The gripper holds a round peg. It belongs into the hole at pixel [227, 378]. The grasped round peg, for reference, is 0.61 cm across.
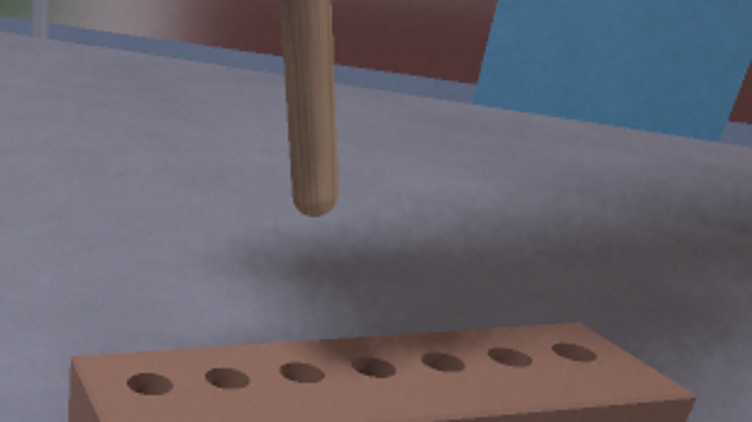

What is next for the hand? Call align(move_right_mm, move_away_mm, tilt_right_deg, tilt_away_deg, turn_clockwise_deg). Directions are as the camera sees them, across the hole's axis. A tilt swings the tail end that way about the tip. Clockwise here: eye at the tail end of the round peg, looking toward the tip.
align(-8.7, -4.8, 12, -1, 0)
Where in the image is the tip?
(316, 215)
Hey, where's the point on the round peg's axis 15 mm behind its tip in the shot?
(310, 102)
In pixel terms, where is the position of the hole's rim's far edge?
(229, 368)
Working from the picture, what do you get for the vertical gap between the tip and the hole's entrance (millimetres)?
24.2
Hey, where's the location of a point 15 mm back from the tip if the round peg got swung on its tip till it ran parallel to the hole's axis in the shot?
(336, 102)
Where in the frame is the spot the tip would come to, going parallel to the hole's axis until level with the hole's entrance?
(288, 372)
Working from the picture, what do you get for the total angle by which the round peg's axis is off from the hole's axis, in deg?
12
